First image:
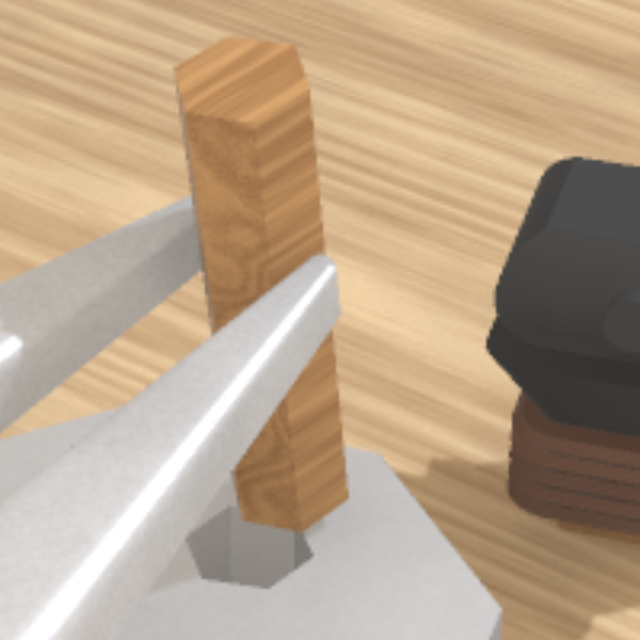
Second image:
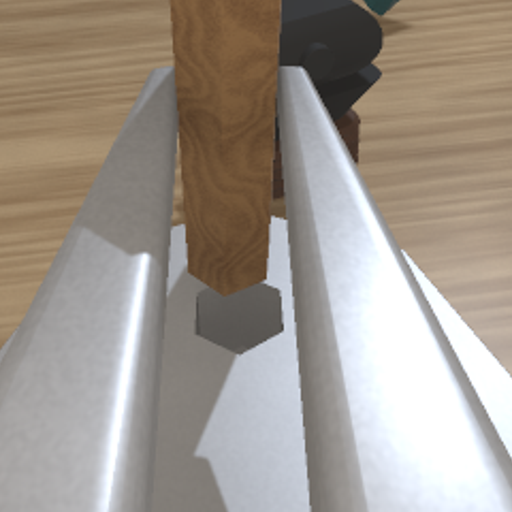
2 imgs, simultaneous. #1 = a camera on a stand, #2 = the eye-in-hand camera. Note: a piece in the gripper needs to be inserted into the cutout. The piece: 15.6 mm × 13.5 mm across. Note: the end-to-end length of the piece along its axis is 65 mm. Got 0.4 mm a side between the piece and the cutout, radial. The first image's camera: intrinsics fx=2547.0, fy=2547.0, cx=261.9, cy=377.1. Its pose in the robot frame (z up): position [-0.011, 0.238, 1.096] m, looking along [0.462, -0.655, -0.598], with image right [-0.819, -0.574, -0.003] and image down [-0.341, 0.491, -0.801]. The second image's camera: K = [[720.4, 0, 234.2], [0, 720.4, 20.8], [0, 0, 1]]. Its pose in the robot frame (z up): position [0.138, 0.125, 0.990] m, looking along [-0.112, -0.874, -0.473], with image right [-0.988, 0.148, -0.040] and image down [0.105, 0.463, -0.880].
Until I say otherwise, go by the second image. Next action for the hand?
Swing the piece's top 10° to the far side, pivoting on its leading end. Twist it 7° counterclockwise, as seen from its top. Move the piece 1 mm right and 9 mm to the near side. Then guide it straight in.
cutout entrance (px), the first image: x=248, y=546
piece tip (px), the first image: x=289, y=487
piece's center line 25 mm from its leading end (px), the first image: x=272, y=345
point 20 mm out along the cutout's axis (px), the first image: x=247, y=418
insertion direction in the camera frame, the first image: [0.00, 0.80, 0.60]
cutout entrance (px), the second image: x=239, y=311
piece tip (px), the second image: x=229, y=256
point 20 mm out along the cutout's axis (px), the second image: x=234, y=221
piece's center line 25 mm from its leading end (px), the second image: x=229, y=160
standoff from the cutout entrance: 3 mm
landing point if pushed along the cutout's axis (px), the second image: x=230, y=269
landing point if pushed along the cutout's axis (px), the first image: x=289, y=507
